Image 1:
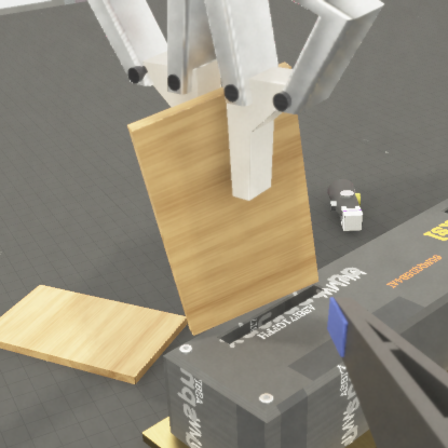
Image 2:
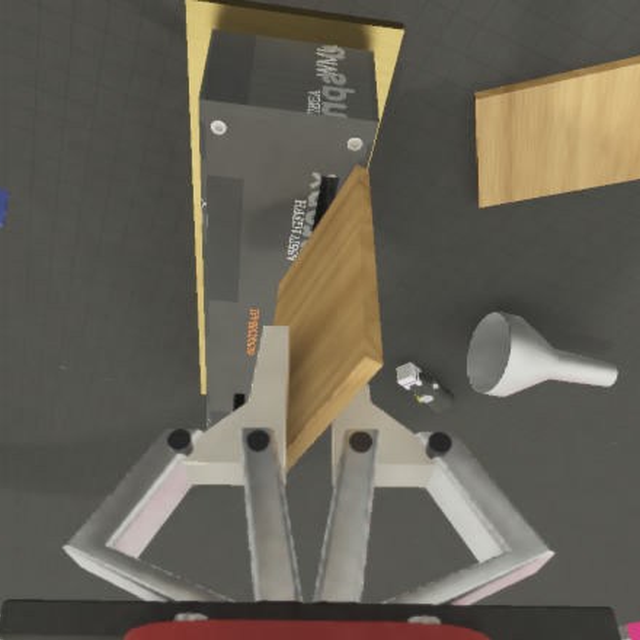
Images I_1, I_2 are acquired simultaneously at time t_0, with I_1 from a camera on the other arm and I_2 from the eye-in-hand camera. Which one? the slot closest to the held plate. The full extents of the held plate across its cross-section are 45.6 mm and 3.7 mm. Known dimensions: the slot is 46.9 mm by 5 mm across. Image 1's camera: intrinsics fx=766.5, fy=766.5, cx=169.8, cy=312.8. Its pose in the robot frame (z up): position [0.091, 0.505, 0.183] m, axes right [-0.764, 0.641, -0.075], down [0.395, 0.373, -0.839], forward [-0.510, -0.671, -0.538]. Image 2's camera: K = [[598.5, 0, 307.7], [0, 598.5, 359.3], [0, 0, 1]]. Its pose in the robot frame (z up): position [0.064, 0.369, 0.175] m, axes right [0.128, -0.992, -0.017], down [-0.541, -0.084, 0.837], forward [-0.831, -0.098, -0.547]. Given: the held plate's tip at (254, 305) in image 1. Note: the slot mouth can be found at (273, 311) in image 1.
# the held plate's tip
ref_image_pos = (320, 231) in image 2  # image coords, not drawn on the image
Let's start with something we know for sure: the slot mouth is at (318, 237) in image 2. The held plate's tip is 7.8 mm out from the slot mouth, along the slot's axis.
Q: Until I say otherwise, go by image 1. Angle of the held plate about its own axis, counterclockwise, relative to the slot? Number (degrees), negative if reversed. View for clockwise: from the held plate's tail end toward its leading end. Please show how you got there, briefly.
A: Across its leading end, its midline runs from (191, 332) to (316, 278)
Matched to the slot, that would run from (205, 346) to (300, 266)
So it's rolled about 22° clockwise
=> -22
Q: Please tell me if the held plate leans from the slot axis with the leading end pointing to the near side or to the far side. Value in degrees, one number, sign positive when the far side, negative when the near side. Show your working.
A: If it were straight, the held plate would be seen about 58° from end-on
It's seen about 46° from end-on
Its tail end leans 58 - 46 = 12° to the near side, so its leading end points to the far side
=> 12
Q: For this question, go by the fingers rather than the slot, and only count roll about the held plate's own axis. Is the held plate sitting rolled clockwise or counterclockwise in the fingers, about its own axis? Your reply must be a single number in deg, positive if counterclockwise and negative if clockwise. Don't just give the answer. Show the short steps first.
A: Across its leading end, its midline runs from (191, 332) to (316, 278)
Square in the fingers, that would run from (212, 350) to (293, 263)
So it's rolled about 29° clockwise
=> -29
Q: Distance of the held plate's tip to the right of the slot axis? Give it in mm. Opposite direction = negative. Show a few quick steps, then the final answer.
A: Leading end at (254, 305), slot at (273, 311)
Gap along the axis ≈ 7.8 mm
Pushed straight in, it lands at (254, 324)
Its miss has a component of 19.2 px left
Scale that way ≈ 2.96 px/mm
Offset = 19.2 / 2.96 = 6.5 mm
=> -6.5
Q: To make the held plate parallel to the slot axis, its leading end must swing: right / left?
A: left
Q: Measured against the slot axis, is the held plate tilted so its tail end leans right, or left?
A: left
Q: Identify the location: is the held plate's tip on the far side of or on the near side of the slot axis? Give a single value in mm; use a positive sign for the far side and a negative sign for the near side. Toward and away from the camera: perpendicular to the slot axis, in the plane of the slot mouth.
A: -8.0
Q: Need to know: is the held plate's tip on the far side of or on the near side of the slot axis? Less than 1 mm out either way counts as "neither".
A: near side
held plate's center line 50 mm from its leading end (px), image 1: (228, 183)
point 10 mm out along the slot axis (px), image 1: (273, 286)
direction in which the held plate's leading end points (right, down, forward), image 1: [0.22, 0.69, 0.69]
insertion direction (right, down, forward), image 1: [0.07, 0.84, 0.54]
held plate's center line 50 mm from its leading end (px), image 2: (314, 341)
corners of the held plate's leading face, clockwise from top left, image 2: (357, 163), (368, 170), (289, 288), (279, 283)
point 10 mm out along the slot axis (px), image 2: (318, 261)
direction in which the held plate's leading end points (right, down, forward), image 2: [0.04, -0.67, 0.74]
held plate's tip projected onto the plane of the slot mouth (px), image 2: (320, 212)
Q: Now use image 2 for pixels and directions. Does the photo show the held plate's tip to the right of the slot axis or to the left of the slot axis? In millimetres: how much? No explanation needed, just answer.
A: right, 0.5 mm
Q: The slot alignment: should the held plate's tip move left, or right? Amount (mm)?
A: left, 0.5 mm
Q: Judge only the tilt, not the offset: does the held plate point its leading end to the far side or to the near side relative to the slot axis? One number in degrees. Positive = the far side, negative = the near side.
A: 15
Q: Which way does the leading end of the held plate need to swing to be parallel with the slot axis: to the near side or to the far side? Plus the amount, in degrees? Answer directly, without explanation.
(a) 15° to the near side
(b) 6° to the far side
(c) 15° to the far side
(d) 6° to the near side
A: a
